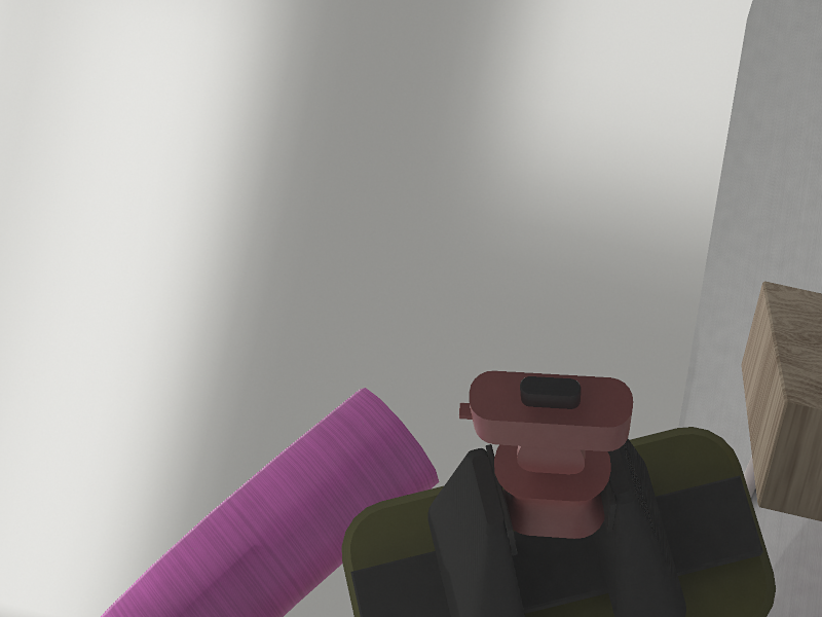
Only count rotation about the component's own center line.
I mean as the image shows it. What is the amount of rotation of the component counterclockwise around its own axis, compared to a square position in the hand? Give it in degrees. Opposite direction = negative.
-18
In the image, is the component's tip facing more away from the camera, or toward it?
Toward
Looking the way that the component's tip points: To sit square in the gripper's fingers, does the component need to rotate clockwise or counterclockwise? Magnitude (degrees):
Clockwise, 18°
